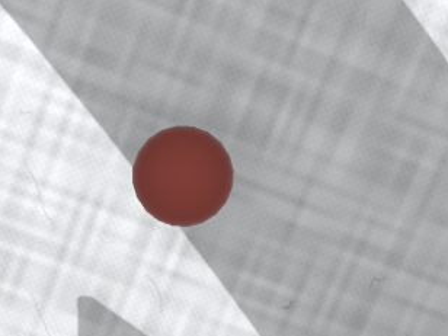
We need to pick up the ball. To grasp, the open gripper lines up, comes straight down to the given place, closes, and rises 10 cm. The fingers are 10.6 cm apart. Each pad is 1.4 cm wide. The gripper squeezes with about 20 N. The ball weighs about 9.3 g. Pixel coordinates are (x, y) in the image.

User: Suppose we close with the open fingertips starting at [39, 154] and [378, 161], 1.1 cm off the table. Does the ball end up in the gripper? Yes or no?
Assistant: Yes
